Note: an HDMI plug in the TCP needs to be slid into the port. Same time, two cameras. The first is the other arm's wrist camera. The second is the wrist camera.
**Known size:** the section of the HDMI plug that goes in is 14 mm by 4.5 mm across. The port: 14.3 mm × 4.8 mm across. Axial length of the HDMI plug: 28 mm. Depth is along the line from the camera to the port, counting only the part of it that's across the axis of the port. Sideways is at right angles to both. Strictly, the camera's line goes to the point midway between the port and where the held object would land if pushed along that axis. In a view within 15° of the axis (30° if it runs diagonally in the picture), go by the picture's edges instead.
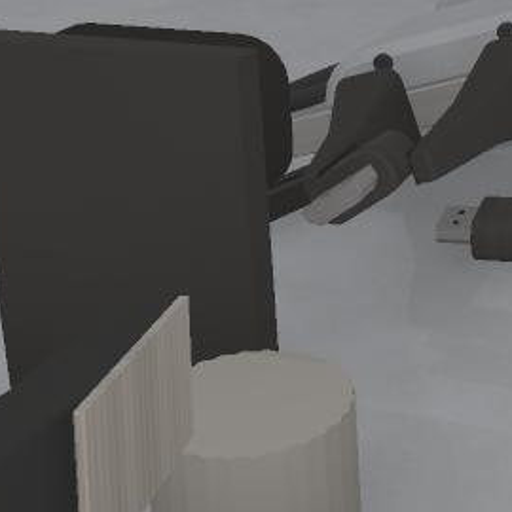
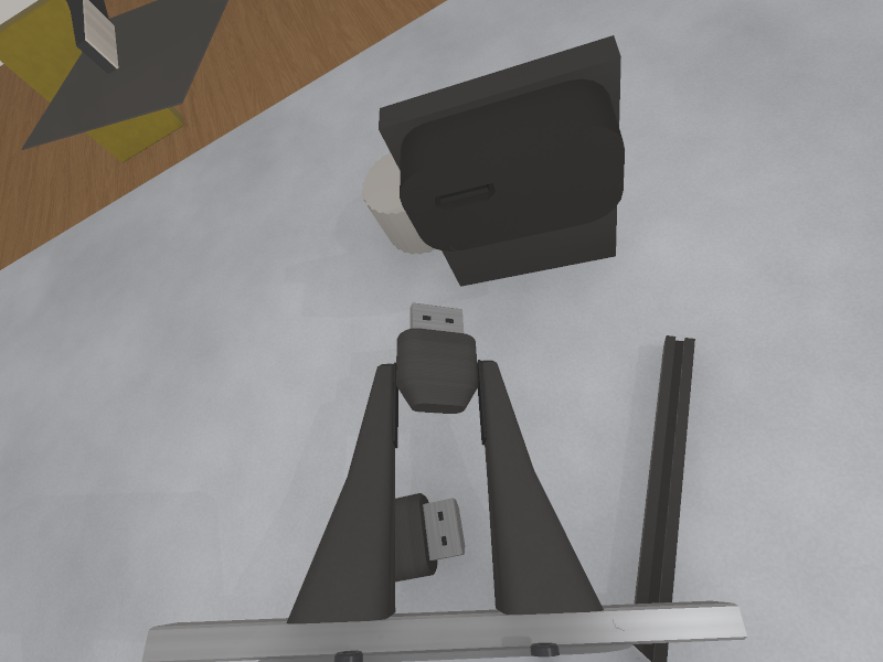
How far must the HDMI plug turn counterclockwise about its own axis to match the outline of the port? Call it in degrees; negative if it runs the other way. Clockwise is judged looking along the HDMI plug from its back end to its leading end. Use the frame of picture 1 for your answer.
35
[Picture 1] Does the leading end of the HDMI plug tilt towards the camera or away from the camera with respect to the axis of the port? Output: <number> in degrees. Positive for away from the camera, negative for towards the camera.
0
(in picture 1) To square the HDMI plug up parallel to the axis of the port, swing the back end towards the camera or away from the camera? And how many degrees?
0°
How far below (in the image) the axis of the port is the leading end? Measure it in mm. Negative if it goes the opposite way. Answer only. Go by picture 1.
30.3
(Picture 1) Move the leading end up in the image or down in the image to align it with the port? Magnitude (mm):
up, 30.3 mm
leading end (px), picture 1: [332, 205]
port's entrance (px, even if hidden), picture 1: [219, 89]
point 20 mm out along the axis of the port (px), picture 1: [269, 60]
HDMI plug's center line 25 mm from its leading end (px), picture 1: [381, 162]
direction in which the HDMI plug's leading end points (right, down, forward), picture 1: [-0.26, 0.29, -0.92]
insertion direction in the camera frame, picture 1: [-0.26, 0.29, -0.92]
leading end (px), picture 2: [435, 309]
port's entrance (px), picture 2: [464, 198]
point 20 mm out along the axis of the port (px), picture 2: [469, 270]
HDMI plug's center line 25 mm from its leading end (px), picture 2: [438, 396]
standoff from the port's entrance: 11.9 mm
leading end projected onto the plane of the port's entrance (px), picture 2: [434, 273]
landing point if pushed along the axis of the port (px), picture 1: [306, 229]
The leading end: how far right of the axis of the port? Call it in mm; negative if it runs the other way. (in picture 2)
-8.3
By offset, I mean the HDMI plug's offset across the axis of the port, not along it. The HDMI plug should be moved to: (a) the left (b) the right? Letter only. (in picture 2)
b
